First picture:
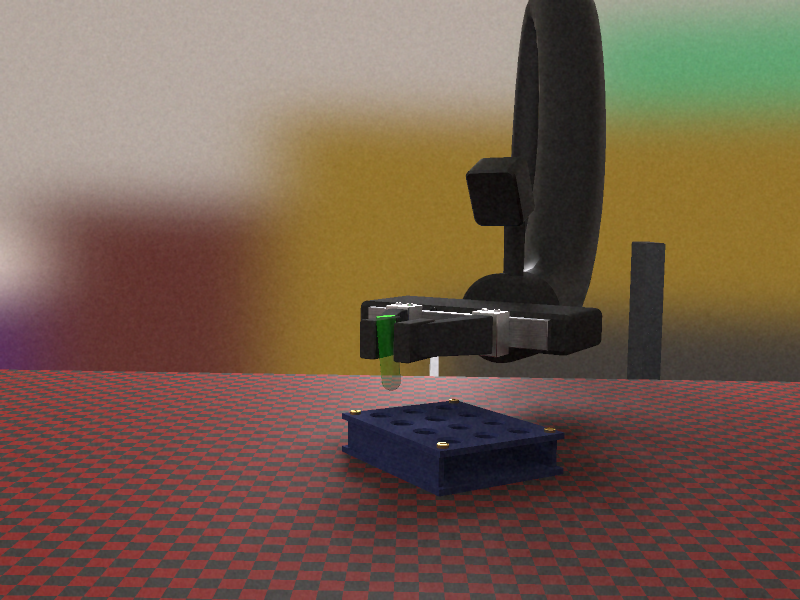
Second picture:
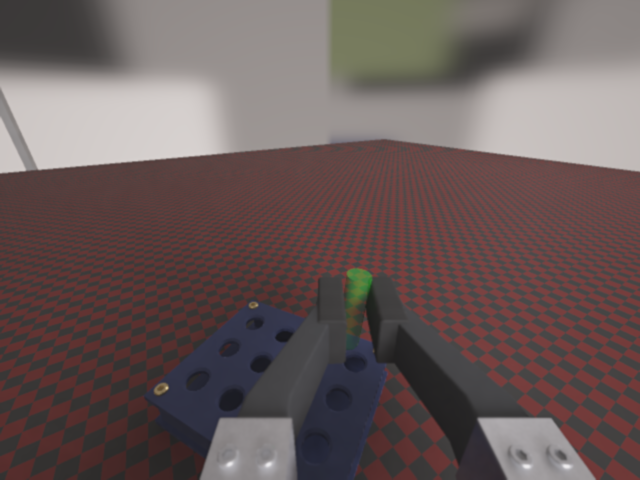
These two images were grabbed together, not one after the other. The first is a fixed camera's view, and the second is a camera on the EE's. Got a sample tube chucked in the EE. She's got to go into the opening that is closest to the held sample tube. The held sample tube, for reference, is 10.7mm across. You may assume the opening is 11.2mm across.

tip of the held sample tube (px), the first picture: (391, 390)
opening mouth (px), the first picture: (381, 415)
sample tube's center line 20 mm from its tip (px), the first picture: (388, 354)
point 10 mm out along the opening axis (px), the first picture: (381, 397)
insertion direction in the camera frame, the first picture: [-0.01, 1.00, 0.09]
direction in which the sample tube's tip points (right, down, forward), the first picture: [0.08, 1.00, 0.05]
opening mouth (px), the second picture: (354, 361)
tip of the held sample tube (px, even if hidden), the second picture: (346, 346)
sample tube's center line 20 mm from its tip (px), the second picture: (352, 314)
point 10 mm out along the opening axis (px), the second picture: (355, 347)
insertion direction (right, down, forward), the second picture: [0.01, 0.90, 0.44]
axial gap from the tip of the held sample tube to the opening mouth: 14 mm
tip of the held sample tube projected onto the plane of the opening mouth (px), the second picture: (345, 366)
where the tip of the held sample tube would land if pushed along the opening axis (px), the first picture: (391, 415)
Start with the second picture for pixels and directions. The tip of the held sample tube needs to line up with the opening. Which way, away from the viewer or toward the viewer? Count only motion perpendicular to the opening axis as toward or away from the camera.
away
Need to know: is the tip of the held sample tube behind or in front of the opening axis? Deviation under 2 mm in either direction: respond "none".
in front
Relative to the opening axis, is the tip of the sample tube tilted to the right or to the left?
left
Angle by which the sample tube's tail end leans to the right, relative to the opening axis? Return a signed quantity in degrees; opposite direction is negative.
+6
